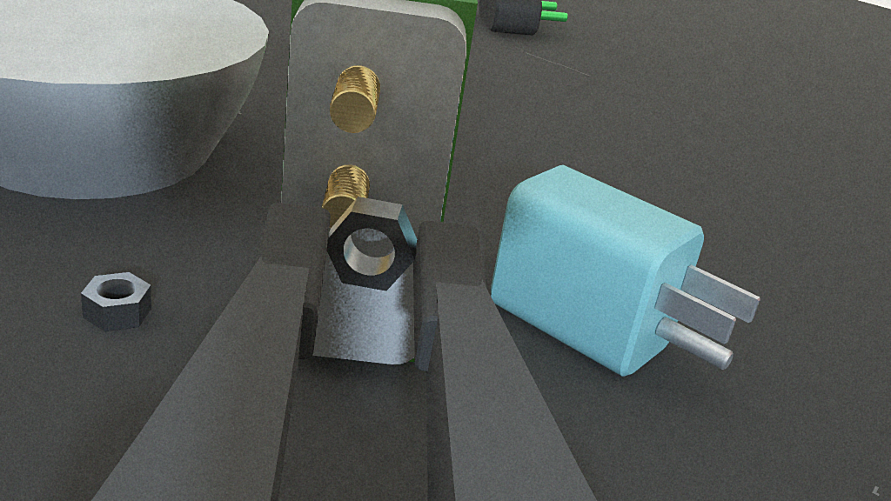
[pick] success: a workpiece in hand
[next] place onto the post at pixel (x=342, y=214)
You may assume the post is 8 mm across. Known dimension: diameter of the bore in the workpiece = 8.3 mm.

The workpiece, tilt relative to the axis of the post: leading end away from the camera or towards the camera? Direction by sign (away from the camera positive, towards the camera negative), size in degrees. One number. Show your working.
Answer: Leading end at (375, 235)
10 mm back along its center line: (365, 260)
If it were straight, that would be at (371, 265)
The difference has a component of 3.9 px towards the camera
At about 5.46 px/mm, that's 3.9 / 5.46 = 0.7 mm
Its rear end leans asin(0.7 / 10) = 4° that way, so its leading end points away from the camera
So: 4
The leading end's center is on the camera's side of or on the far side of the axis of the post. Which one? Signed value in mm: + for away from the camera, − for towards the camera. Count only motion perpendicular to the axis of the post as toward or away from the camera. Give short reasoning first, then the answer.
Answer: Leading end at (375, 235), post at (342, 214)
Gap along the axis ≈ 11.5 mm
Pushed straight on, it lands at (379, 203)
Its miss has a component of 16.9 px towards the camera
Scale that way ≈ 4.97 px/mm
Offset = 16.9 / 4.97 = 3.4 mm
So: -3.4
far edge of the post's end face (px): (339, 232)
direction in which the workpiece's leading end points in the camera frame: [0.08, -0.42, 0.91]
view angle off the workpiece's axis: 25 degrees
